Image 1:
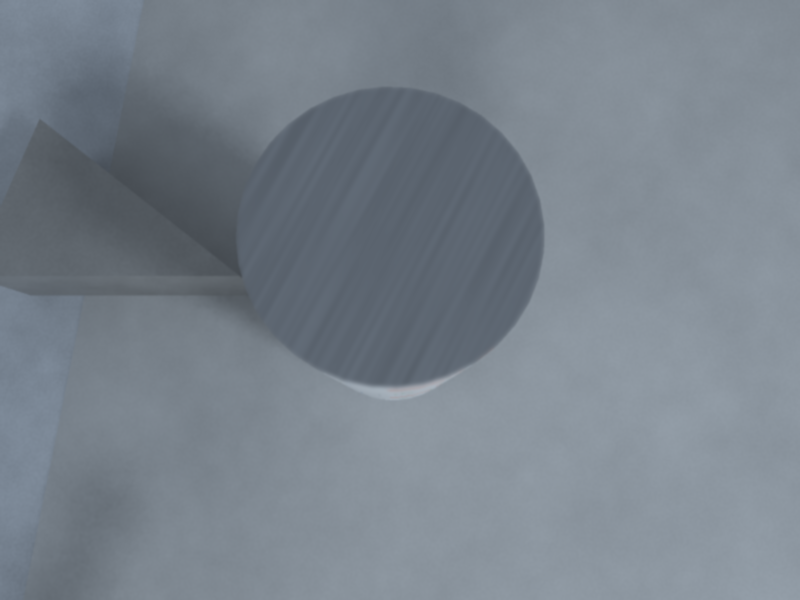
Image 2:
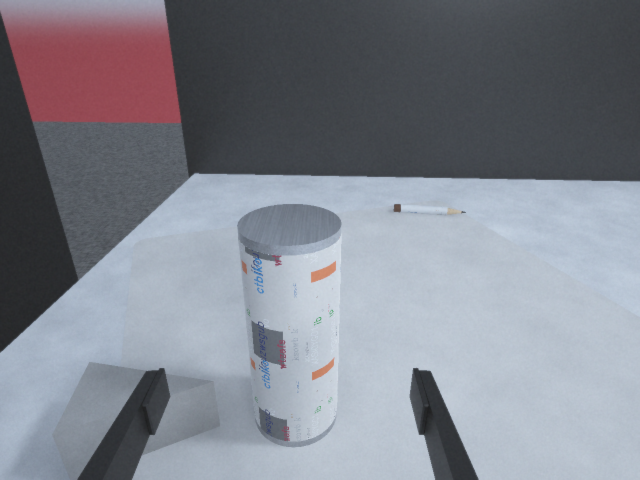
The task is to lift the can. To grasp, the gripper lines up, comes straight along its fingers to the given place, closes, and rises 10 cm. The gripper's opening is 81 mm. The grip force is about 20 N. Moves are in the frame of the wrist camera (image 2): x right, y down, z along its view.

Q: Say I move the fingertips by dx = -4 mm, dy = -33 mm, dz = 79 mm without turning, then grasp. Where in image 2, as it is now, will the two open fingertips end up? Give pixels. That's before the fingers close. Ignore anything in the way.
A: [214, 267] and [370, 267]

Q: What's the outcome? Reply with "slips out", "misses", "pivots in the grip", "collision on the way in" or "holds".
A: holds
